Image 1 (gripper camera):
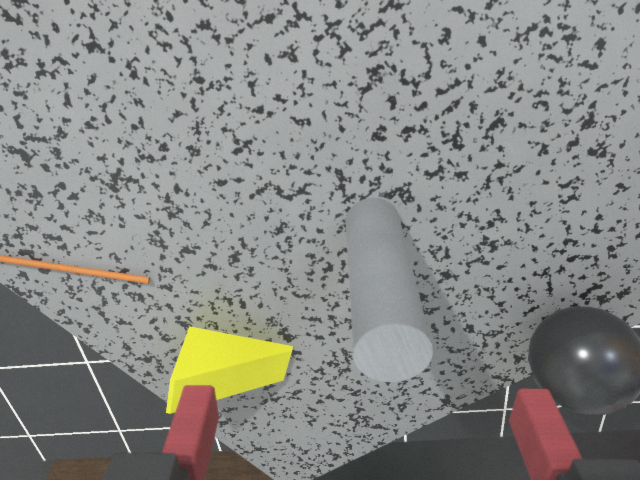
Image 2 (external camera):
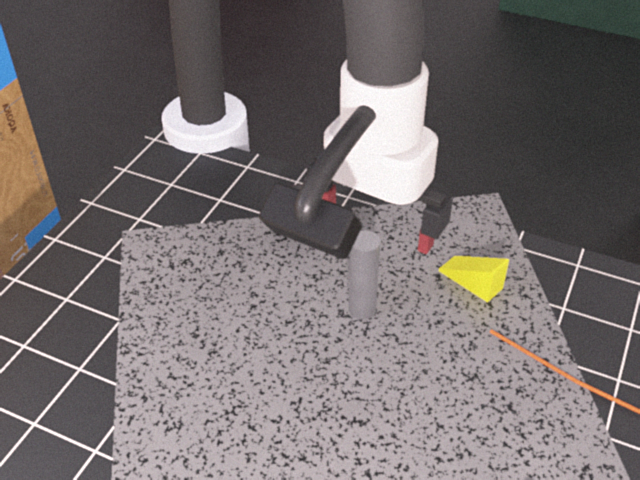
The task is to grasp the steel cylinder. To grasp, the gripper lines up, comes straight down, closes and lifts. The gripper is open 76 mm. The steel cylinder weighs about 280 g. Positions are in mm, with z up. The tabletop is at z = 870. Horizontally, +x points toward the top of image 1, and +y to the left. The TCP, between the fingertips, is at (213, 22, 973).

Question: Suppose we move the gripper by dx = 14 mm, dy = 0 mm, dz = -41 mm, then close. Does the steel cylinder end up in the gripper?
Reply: No

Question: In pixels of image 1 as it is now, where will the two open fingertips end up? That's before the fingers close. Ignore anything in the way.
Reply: (236, 268) and (478, 270)
